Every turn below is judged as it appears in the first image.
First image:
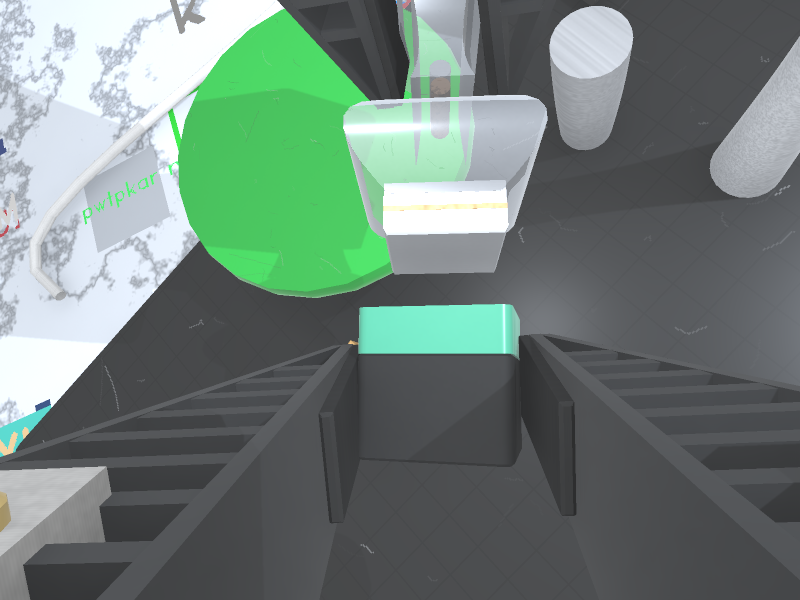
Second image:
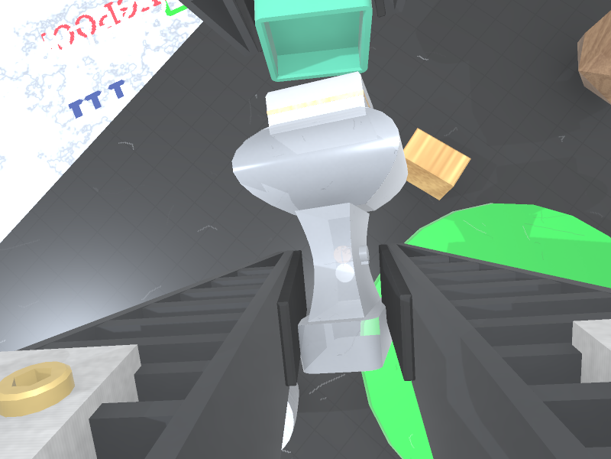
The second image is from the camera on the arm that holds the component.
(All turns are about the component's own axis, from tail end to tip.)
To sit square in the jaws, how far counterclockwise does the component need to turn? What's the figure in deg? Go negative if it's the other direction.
11
